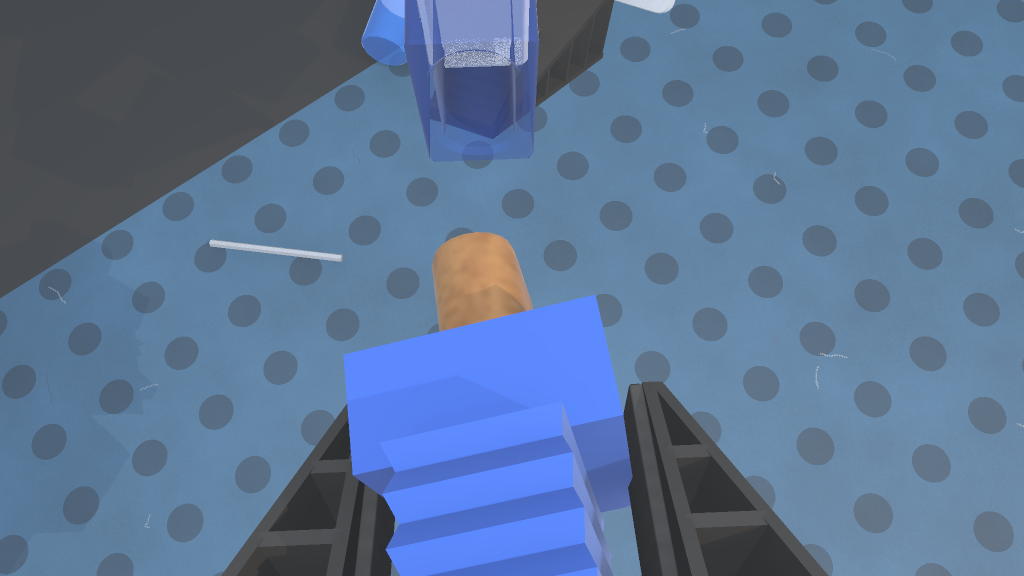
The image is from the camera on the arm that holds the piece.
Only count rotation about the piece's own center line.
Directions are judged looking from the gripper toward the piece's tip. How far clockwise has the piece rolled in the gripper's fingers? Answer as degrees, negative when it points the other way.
-10
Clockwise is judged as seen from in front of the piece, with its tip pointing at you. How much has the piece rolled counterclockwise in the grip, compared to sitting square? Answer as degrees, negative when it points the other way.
-10
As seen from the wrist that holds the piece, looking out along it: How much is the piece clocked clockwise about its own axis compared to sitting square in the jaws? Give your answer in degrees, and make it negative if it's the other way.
-10
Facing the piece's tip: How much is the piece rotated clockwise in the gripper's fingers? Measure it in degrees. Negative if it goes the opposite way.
+10
